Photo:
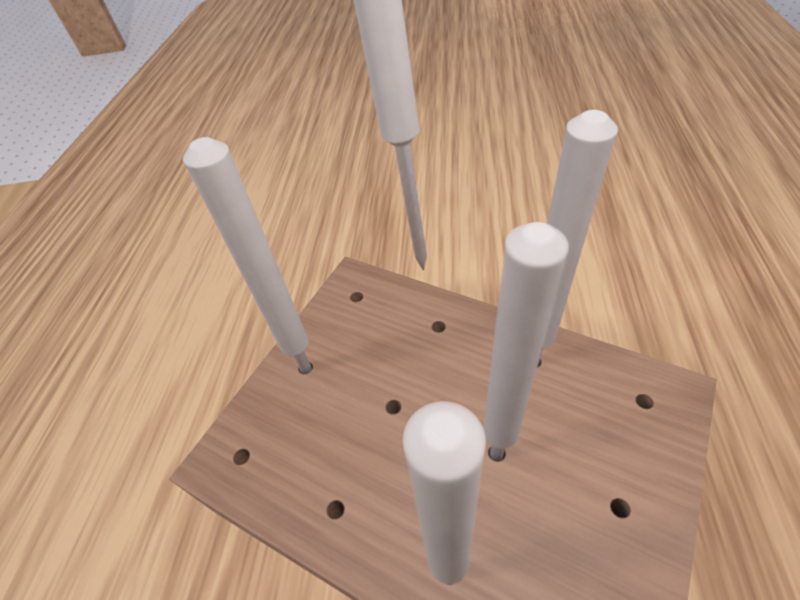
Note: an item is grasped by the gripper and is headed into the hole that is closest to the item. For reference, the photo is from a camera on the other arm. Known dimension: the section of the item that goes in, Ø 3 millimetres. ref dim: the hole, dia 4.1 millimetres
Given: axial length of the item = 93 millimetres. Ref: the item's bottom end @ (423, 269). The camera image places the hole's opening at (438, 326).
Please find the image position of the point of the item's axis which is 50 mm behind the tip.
(386, 53)
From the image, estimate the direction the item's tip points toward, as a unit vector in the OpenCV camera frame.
[0.16, 0.68, 0.71]
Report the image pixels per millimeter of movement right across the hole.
3.5
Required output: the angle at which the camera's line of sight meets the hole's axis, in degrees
35.8°
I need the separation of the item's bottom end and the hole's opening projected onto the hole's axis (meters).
0.0243 m
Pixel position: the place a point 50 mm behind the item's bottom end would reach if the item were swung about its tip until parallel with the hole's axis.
(408, 59)
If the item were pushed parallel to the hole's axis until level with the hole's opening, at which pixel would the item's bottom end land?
(427, 328)
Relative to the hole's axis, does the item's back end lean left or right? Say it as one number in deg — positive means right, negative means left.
-4.2
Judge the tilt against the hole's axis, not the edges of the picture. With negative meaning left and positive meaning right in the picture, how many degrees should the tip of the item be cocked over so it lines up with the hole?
-4.2°
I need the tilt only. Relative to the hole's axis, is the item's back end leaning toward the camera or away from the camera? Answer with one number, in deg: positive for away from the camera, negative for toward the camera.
4.3
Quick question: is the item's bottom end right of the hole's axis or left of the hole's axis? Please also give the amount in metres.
Left, 0.0032 m
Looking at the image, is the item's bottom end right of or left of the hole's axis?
Left
